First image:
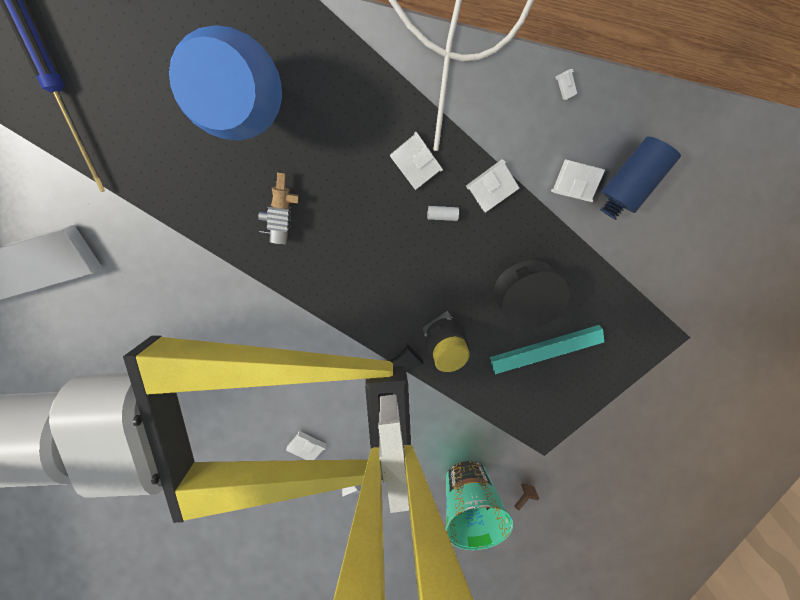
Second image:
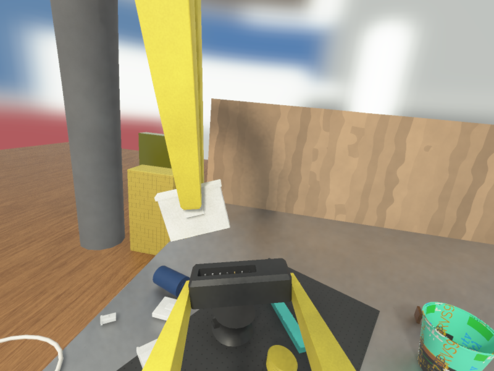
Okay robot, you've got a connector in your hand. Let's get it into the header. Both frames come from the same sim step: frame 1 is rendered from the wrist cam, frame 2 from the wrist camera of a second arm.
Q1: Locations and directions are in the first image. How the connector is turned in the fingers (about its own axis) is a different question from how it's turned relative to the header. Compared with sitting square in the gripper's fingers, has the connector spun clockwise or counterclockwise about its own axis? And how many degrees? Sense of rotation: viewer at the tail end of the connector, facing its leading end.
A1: Counterclockwise, 3.5 deg
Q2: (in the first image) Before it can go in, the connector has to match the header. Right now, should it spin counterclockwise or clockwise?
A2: clockwise
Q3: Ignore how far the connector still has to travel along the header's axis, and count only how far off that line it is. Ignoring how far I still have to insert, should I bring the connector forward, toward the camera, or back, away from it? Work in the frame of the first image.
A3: I should bring it back.
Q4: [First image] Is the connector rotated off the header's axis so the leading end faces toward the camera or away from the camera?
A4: Away
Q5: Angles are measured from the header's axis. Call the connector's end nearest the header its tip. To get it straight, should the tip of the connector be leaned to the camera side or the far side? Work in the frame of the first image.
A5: Lean it 8.9° to the camera side.
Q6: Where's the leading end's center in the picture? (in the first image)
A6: [392, 431]
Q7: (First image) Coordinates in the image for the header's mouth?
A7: [387, 423]
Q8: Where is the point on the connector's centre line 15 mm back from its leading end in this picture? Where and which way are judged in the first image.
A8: [393, 451]
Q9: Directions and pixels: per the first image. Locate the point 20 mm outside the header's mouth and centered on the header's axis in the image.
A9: [389, 451]
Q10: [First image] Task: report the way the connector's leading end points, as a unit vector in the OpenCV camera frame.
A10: [-0.04, -0.18, 0.98]
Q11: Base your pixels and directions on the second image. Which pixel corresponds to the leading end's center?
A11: [201, 232]
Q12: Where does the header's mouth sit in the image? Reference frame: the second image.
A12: [227, 270]
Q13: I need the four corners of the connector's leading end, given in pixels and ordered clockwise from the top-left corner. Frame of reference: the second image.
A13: [172, 236], [229, 222], [230, 228], [170, 242]
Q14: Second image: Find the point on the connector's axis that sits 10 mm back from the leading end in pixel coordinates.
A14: [196, 215]
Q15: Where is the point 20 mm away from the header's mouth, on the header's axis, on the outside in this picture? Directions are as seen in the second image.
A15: [224, 238]
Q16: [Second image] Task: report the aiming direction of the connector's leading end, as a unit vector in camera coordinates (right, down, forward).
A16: [0.19, 0.93, 0.30]
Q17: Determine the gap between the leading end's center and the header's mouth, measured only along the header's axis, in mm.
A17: 23.9 mm
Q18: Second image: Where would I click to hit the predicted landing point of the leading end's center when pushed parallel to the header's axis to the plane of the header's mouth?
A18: [204, 269]
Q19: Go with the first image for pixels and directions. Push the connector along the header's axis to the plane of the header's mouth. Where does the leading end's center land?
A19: [390, 399]
